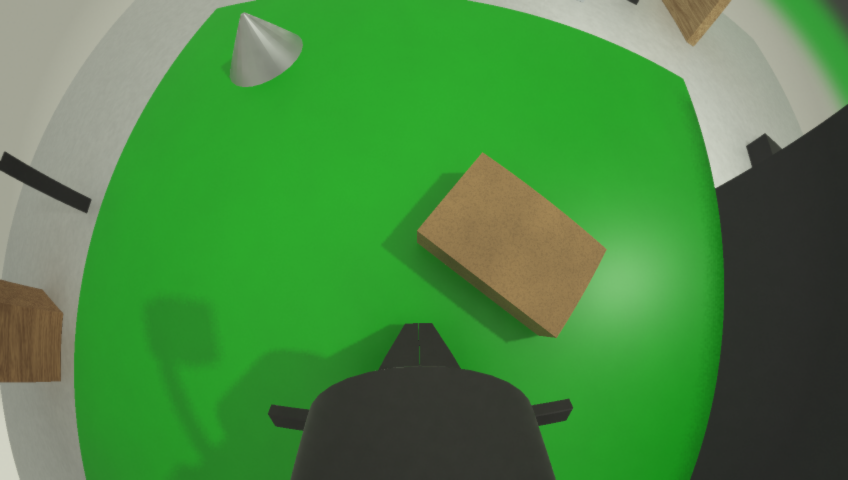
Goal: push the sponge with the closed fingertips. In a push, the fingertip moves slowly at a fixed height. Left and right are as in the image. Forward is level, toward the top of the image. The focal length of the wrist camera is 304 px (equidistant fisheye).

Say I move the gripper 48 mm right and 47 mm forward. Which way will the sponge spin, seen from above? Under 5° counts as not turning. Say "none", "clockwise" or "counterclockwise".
clockwise

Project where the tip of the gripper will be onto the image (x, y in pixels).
(501, 242)
